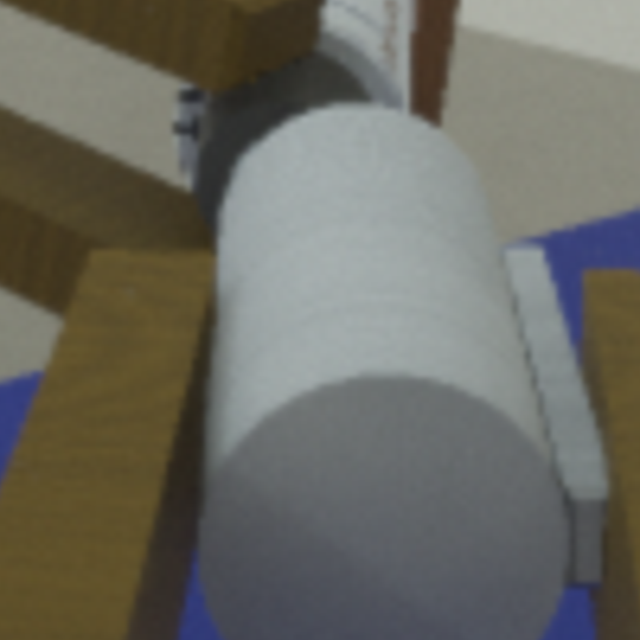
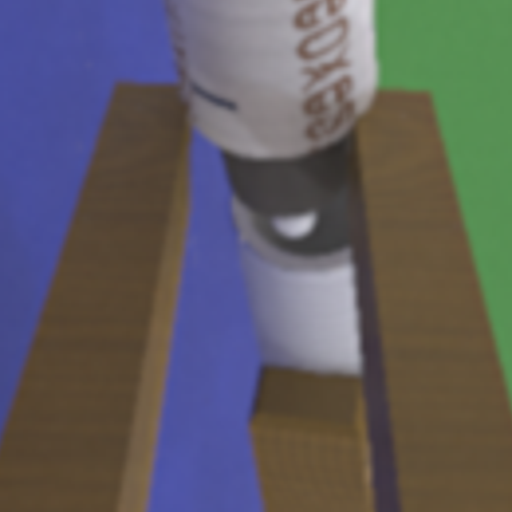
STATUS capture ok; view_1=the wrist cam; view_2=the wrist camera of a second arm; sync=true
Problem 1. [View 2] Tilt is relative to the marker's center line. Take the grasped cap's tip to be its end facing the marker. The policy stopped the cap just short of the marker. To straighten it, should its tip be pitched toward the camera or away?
Its tip should be pitched away from the camera.
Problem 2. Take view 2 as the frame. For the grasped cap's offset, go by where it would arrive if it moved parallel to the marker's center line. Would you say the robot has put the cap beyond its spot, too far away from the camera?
Yes
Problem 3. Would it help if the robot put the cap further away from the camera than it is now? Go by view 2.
No
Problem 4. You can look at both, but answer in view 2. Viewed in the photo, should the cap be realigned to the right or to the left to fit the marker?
Left
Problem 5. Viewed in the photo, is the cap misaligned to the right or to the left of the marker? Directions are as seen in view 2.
Right
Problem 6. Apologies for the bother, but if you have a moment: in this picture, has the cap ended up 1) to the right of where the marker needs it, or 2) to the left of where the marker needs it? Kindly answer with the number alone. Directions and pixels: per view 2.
1
